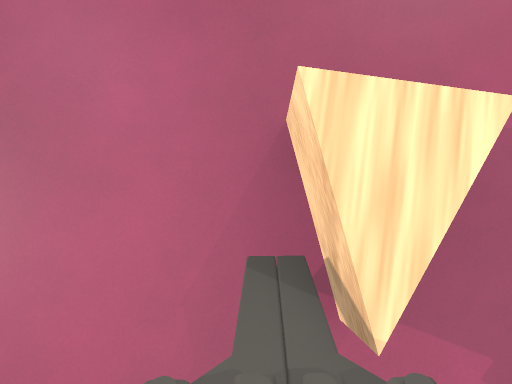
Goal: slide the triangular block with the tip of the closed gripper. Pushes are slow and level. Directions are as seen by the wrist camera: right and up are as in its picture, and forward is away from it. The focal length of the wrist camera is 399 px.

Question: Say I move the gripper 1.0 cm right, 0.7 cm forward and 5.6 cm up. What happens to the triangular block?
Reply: It slides, and turns clockwise by about 10° (seen from above).
